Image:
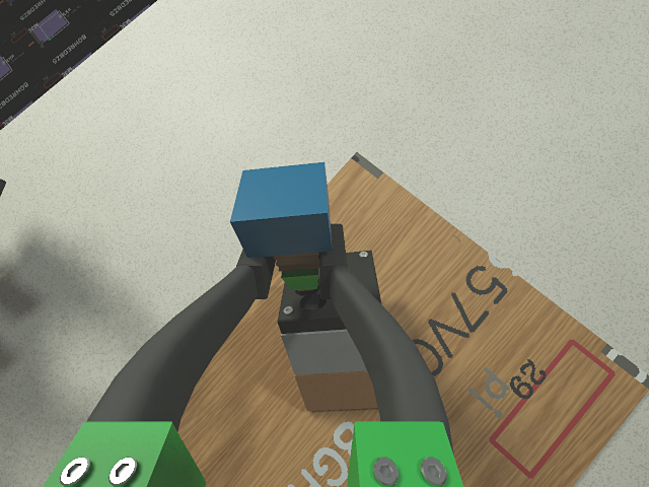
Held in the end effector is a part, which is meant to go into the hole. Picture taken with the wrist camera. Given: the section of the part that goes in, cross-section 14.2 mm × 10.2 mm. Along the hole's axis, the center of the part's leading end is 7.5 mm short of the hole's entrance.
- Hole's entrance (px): (312, 301)
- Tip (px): (307, 287)
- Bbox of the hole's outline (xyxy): [299, 294, 326, 309]
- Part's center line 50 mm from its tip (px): (289, 220)
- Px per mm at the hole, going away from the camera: 1.4
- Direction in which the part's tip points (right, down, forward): [0.10, 0.64, 0.76]
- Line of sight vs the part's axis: 32.9°
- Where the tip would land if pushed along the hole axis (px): (309, 297)

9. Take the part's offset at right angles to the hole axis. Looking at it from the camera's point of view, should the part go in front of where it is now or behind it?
front

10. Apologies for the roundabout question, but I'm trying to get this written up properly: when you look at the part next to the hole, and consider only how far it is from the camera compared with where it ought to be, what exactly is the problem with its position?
It's too far from the camera

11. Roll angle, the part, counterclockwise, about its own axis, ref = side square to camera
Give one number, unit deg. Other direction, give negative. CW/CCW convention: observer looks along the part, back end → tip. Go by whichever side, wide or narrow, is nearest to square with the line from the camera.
-13.1

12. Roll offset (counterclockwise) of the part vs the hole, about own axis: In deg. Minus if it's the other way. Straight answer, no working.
+1.1

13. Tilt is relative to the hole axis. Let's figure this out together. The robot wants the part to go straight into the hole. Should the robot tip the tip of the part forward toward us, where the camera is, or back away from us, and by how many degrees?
Forward toward us, 14.2 degrees.
